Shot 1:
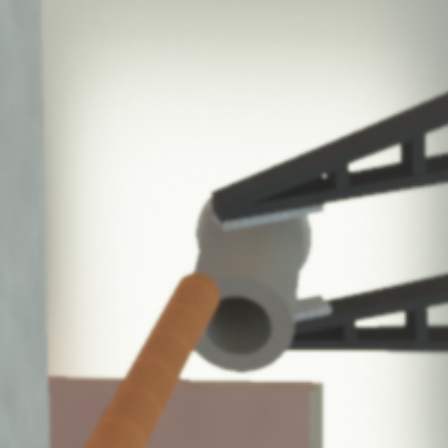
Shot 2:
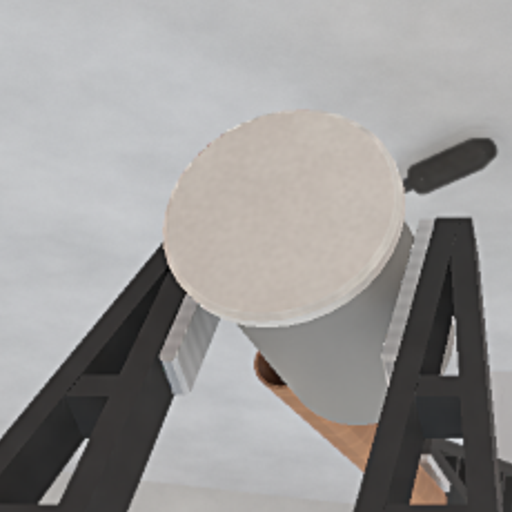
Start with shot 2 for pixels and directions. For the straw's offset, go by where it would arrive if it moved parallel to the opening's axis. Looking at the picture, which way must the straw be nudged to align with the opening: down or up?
Down

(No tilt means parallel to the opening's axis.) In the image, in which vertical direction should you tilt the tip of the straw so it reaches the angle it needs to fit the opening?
Up

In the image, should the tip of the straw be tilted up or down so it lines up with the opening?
up

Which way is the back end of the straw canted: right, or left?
It's canted left.

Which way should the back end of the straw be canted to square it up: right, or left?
It should be canted right.

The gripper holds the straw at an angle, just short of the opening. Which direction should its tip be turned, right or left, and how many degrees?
Left, 3 degrees

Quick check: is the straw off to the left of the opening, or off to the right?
It's off to the left.
